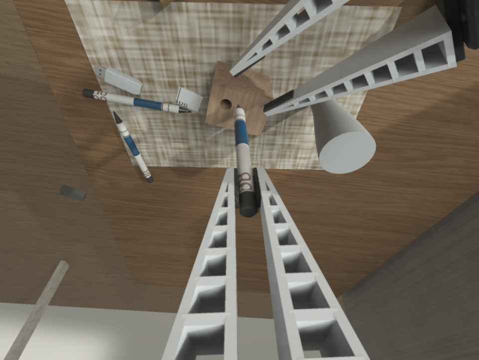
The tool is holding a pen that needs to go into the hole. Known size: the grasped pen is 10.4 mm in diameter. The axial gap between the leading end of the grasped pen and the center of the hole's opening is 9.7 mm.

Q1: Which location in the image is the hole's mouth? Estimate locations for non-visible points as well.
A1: [225, 104]
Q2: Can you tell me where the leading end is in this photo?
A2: [238, 104]
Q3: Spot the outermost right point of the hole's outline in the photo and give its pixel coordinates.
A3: [231, 105]
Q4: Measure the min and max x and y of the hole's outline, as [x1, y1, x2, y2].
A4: [220, 99, 231, 110]
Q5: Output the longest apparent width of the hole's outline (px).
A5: 12 px
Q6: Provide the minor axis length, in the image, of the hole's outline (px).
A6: 11 px
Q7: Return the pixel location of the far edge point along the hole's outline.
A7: [225, 110]
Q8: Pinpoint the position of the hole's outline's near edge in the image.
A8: [226, 99]
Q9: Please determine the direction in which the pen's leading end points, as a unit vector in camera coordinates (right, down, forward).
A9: [-0.05, -0.68, 0.73]
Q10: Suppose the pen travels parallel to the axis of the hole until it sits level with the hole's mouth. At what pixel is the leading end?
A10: [238, 100]
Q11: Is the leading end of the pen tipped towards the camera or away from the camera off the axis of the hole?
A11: Away
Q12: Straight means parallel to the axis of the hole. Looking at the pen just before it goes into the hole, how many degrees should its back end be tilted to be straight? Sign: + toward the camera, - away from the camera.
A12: -2.7°
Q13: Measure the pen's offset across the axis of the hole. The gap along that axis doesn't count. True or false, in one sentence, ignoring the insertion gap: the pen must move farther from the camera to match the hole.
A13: True, it must move farther from the camera.
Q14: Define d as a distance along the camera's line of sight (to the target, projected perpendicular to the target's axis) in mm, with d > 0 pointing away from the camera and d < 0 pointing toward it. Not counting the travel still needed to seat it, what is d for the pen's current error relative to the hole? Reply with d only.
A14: -6.3
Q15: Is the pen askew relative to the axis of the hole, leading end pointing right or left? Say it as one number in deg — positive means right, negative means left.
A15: -3.3
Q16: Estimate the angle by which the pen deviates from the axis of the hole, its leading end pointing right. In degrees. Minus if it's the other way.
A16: -3.3
